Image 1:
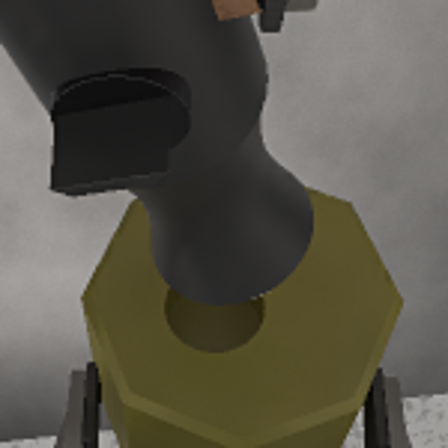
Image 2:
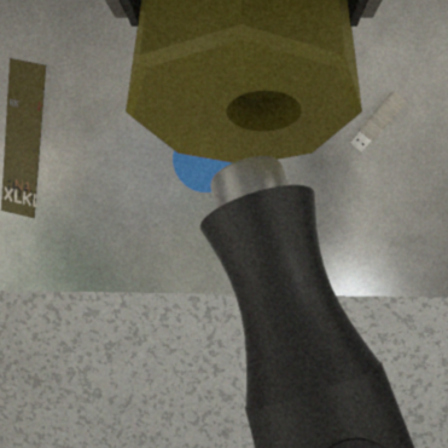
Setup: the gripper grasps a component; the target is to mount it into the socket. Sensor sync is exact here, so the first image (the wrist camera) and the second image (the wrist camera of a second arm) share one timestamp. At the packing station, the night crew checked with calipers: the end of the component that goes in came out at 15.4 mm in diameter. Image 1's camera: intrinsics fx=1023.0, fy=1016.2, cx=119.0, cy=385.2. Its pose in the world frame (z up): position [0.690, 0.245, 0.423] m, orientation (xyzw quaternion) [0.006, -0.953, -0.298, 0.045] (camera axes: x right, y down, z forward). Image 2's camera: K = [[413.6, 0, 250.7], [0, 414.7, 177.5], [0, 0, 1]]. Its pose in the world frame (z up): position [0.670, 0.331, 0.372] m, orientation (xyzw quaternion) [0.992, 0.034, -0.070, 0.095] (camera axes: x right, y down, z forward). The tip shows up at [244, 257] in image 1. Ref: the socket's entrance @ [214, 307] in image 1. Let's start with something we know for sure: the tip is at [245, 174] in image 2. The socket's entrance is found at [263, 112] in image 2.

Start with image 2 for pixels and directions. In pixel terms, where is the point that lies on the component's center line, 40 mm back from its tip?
[312, 381]
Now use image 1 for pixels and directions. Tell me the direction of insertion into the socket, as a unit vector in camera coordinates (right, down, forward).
[0.05, 0.36, 0.93]
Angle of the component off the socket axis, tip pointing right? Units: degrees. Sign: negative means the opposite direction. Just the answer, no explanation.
+17
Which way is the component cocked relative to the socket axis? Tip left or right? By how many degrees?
right, 17°
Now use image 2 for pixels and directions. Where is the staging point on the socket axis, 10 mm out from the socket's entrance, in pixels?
[264, 154]
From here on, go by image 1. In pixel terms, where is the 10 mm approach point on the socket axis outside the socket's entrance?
[217, 278]
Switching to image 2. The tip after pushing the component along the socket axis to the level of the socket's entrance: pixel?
[246, 116]
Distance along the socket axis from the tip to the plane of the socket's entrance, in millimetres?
13.7 mm
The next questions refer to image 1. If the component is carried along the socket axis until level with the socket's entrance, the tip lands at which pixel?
[238, 297]
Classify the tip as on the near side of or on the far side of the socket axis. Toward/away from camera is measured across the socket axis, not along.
far side
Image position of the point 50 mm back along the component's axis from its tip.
[137, 43]
